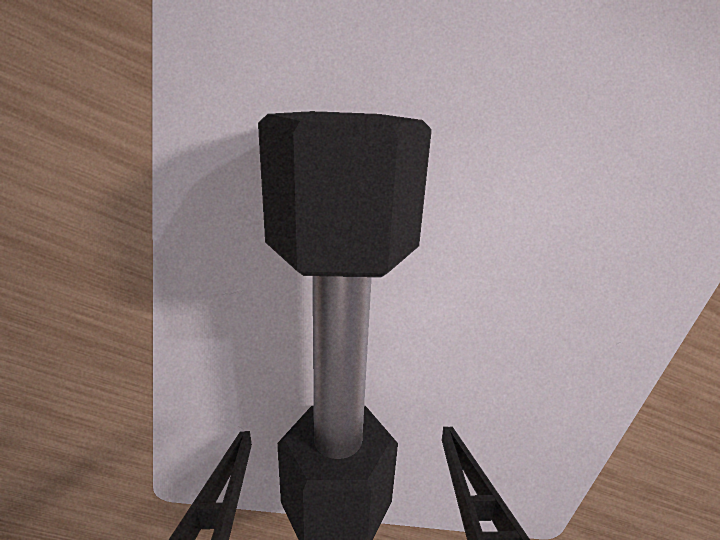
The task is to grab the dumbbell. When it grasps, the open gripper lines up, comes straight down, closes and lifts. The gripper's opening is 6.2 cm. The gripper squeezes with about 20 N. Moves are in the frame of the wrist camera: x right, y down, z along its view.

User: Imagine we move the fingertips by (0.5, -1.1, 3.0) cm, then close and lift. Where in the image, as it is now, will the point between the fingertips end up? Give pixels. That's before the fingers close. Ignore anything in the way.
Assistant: (363, 377)

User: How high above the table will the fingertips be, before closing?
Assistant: 4.6 cm

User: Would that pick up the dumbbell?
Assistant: No.
